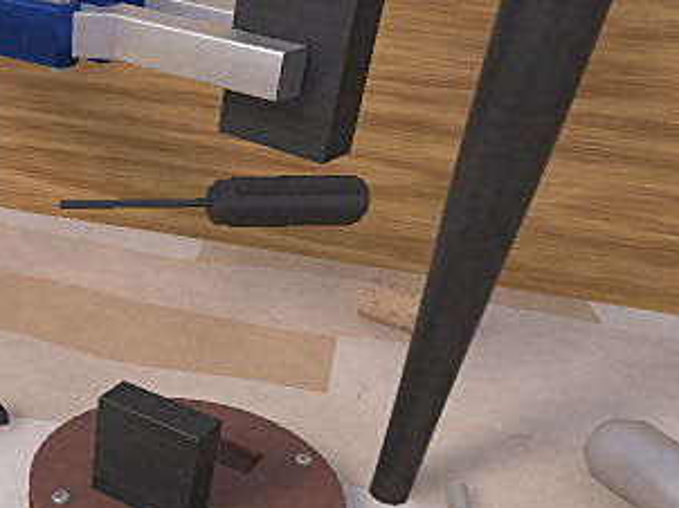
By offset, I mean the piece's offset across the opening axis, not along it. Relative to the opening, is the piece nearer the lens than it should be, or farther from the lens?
Farther
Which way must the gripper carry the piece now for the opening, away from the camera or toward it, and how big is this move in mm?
Toward the camera, 6 mm.
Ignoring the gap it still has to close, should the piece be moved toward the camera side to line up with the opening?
Yes
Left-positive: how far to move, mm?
5 mm
